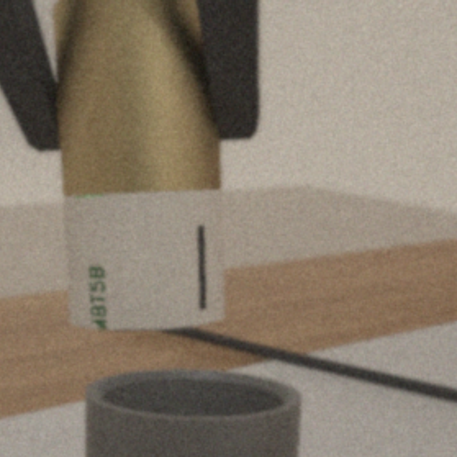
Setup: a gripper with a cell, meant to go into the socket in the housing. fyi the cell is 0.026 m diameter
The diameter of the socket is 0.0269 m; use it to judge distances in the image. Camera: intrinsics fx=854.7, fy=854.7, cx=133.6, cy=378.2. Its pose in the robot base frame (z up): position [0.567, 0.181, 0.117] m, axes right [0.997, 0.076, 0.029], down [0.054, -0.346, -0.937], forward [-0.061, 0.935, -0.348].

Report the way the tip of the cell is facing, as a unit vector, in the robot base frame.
[0.08, -0.14, -0.99]
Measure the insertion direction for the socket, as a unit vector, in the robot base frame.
[0.03, -0.13, -0.99]
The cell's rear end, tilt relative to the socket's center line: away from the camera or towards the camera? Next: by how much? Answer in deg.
1 degree away
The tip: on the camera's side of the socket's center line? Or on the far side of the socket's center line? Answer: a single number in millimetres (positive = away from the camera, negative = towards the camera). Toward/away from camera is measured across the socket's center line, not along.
19.6
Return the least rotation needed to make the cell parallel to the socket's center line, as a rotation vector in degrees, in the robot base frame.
[1, 3, 0]
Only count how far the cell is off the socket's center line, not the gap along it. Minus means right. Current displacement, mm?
7.4 mm
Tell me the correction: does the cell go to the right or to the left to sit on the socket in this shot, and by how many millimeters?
To the right, 7.4 millimeters
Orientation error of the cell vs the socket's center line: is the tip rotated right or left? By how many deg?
3 degrees right
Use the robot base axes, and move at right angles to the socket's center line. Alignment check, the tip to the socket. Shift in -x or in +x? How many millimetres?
8.0 mm +x
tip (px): [147, 320]
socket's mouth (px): [192, 391]
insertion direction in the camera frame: [-0.01, 0.98, 0.22]
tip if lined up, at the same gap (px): [194, 341]
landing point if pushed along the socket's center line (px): [146, 363]
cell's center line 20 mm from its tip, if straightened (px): [149, 199]
